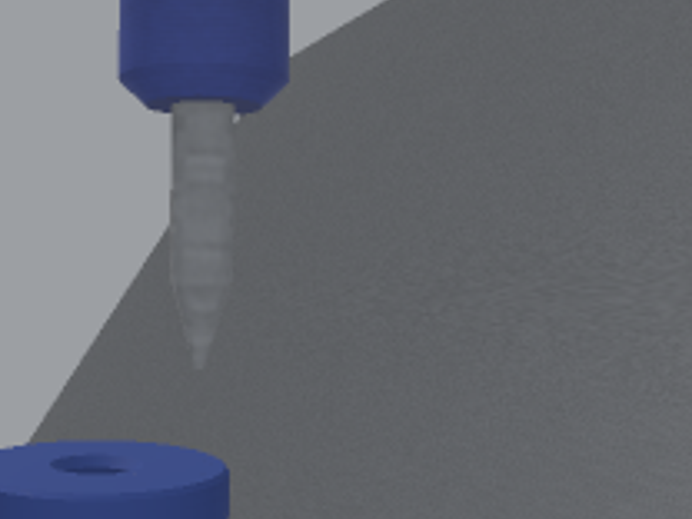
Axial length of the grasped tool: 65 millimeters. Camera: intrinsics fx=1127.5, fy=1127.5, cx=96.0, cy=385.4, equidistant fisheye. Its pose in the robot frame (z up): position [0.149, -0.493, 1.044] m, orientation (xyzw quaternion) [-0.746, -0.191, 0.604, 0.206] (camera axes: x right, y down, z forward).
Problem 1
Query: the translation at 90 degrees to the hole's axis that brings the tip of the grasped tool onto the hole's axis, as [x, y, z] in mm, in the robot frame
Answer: [-2.6, -3.9, 6.2]
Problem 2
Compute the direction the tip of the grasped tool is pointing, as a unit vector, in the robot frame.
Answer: [-0.04, -0.84, -0.54]
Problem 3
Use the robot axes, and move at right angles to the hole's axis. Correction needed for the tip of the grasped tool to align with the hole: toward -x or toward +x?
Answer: -x
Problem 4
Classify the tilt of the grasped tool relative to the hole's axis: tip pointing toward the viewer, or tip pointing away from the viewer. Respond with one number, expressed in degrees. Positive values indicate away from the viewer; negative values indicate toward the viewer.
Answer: -4
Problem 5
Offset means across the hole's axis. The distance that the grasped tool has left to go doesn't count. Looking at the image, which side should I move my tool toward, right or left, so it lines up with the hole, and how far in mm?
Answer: Left, 7.7 mm
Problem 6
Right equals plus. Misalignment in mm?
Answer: 7.7 mm
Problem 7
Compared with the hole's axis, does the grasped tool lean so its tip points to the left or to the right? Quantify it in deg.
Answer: 1° left
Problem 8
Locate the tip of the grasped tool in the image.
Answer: (198, 369)
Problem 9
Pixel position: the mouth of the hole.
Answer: (96, 464)
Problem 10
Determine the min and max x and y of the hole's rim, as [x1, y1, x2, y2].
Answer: [60, 456, 132, 471]
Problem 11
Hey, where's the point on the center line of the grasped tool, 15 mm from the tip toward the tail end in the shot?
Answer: (202, 169)
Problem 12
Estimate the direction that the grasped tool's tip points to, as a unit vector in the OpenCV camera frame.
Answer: [-0.02, 1.00, 0.07]
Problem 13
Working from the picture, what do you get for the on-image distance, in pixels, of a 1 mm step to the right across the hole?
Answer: 13.0
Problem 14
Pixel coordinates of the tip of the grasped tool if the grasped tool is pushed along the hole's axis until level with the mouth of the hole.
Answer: (197, 466)
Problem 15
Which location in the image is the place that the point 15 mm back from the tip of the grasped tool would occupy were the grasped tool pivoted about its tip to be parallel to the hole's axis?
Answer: (200, 168)
